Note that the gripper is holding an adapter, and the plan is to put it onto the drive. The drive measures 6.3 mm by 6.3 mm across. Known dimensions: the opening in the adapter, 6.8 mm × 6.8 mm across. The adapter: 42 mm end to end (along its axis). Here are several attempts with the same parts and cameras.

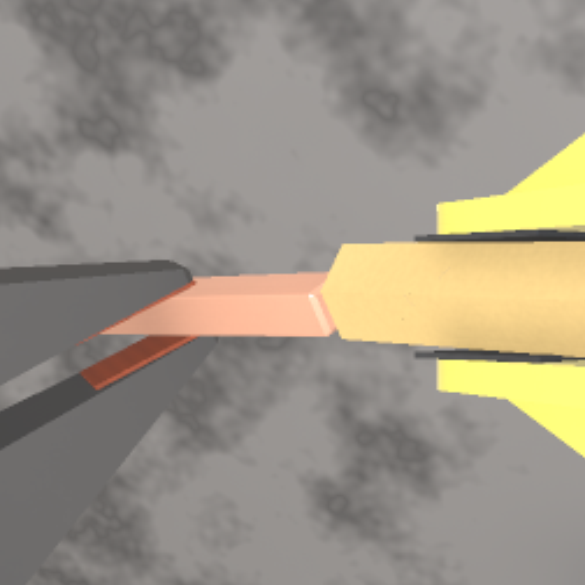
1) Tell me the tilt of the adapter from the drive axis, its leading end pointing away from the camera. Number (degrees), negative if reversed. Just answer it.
4

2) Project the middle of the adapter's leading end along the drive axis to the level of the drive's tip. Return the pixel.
[331, 291]

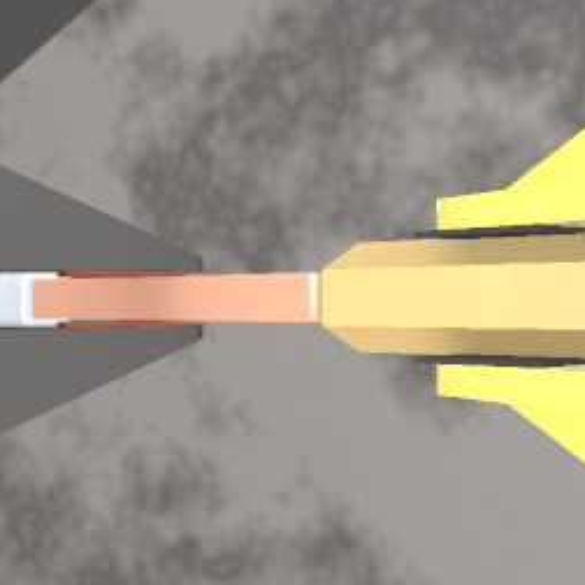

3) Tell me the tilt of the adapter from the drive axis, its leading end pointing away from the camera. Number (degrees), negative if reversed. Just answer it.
0

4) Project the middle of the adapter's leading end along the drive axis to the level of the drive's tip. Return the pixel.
[332, 297]

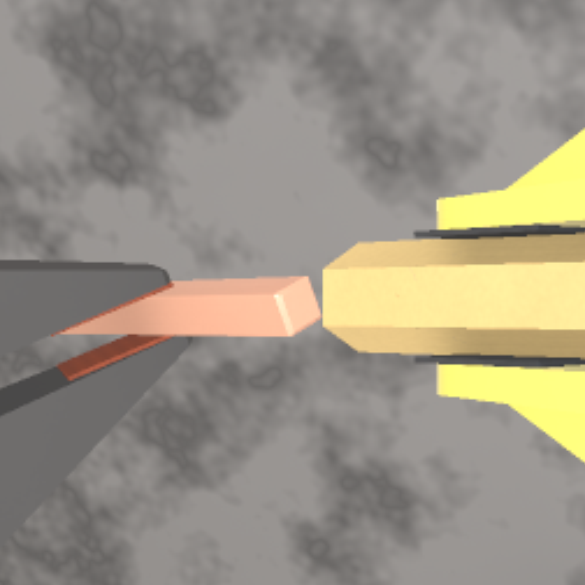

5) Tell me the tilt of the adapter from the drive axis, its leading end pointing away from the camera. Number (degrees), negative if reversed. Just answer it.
0

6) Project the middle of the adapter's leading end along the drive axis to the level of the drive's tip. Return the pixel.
[281, 298]
